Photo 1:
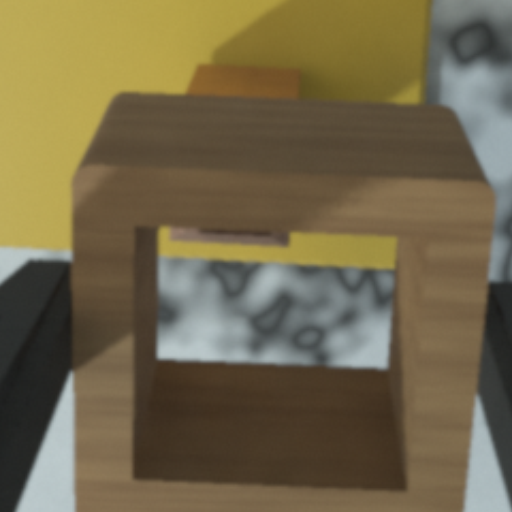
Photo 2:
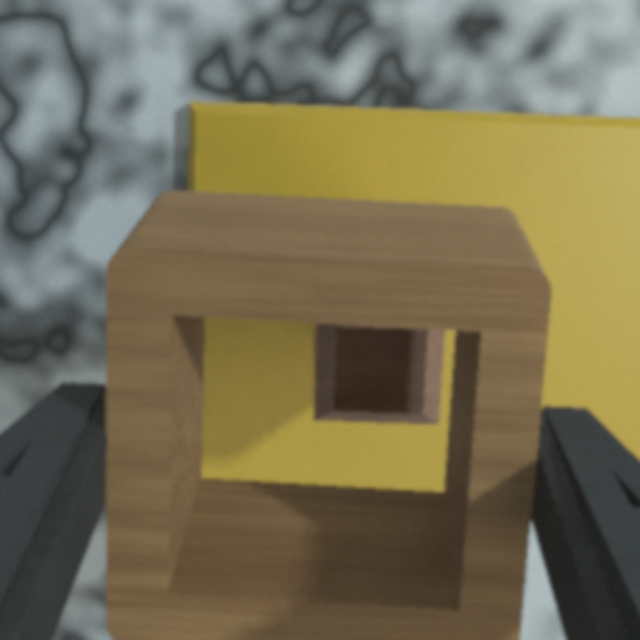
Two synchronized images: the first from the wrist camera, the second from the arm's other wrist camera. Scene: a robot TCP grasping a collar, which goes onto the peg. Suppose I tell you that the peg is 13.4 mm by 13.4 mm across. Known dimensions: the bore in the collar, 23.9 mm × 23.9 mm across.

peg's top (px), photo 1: [228, 194]
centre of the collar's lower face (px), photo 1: [277, 258]
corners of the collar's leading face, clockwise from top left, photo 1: [109, 90], [459, 104], [431, 412], [109, 399]
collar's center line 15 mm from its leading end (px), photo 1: [276, 330]
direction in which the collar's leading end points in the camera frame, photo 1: [0.01, -0.28, 0.96]
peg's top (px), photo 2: [380, 370]
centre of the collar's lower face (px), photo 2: [327, 370]
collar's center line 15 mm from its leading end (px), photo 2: [321, 436]
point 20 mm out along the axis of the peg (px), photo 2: [392, 455]
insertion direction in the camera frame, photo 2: [0.00, -0.23, 0.97]
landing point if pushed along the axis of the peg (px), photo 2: [326, 339]
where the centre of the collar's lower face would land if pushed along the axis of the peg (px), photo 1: [280, 224]
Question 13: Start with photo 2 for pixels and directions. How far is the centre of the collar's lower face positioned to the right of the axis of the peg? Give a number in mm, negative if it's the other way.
-5.3
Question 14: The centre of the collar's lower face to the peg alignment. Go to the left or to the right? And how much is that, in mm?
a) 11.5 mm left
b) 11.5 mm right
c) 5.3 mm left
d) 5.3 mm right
d
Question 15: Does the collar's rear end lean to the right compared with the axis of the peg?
no
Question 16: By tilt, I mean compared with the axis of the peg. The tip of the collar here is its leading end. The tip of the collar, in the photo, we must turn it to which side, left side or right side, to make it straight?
left
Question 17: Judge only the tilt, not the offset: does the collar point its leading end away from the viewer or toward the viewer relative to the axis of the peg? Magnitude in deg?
0.4 degrees away
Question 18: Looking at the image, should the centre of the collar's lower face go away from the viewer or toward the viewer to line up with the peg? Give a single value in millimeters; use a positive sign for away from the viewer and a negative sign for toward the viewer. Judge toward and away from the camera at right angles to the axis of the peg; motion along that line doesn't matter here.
3.9
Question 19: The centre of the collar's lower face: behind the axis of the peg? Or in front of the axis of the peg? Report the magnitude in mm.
3.9 mm in front
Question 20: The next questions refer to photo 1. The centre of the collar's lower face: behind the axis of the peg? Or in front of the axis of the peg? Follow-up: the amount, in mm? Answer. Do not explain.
2.4 mm behind
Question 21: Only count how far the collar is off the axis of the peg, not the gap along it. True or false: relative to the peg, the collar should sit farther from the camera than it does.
False
